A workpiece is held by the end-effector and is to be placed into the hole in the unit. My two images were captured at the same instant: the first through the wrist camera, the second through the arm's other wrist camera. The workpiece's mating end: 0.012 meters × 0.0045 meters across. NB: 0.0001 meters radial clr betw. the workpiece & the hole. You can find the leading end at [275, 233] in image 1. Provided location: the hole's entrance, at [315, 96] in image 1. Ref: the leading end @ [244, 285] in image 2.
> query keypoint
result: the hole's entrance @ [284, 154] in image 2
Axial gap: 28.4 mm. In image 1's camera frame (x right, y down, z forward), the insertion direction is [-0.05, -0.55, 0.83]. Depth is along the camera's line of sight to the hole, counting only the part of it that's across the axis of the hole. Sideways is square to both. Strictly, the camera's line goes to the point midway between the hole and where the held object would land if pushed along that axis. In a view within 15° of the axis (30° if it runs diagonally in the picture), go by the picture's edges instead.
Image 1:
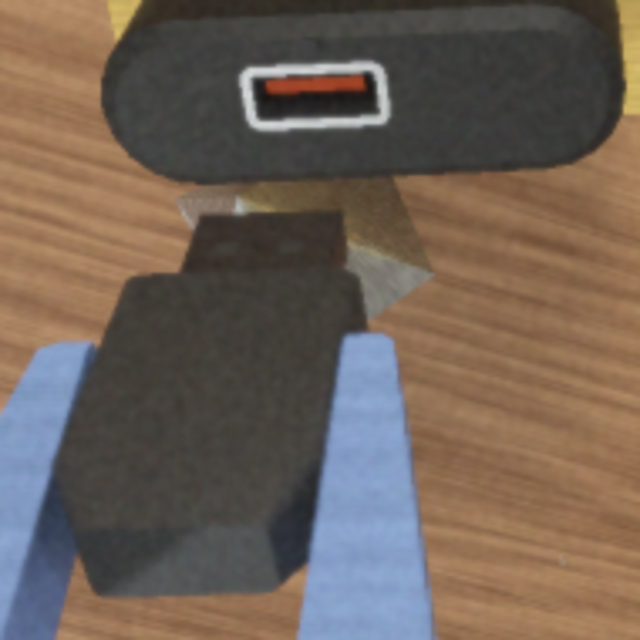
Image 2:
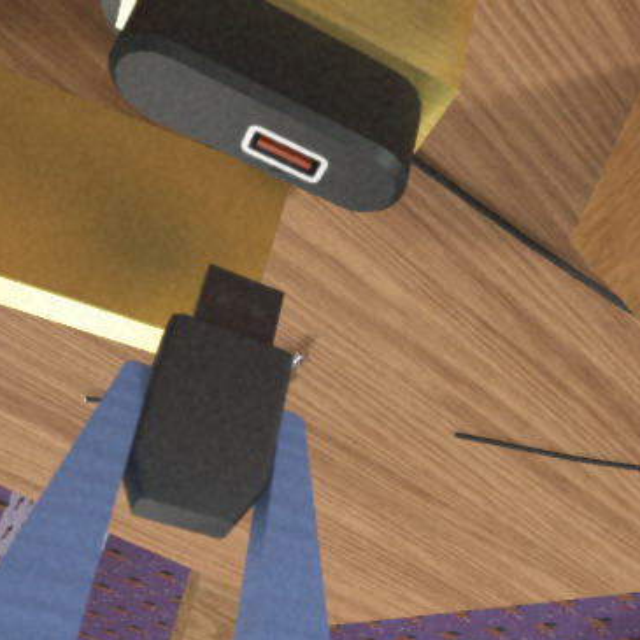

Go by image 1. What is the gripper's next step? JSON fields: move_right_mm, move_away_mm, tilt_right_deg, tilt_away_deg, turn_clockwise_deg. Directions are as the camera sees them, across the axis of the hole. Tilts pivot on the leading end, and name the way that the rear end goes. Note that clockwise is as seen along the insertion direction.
{"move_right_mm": 0.0, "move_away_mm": -0.1, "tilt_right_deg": 0, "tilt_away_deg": -5, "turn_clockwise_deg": 0}
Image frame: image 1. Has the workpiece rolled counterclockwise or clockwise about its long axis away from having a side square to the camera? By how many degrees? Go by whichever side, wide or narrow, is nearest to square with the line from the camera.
counterclockwise, 23°
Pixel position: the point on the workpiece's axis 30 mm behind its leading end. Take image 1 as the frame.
[207, 464]
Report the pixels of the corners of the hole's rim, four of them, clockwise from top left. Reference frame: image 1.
[249, 76], [375, 70], [380, 115], [257, 121]
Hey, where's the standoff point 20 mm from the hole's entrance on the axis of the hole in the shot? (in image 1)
[288, 187]
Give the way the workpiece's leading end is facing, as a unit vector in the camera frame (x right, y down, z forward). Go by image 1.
[-0.02, -0.61, 0.79]
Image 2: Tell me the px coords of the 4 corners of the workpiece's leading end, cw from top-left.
[210, 262], [285, 291], [275, 307], [202, 279]
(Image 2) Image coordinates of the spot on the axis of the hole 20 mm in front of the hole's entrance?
[256, 243]
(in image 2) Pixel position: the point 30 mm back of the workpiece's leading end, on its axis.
[200, 453]
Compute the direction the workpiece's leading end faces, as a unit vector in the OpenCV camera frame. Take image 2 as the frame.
[0.08, -0.84, 0.54]
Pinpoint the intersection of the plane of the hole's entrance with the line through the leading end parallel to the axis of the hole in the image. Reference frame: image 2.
[285, 154]
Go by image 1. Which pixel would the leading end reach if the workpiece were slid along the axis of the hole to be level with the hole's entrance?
[315, 96]
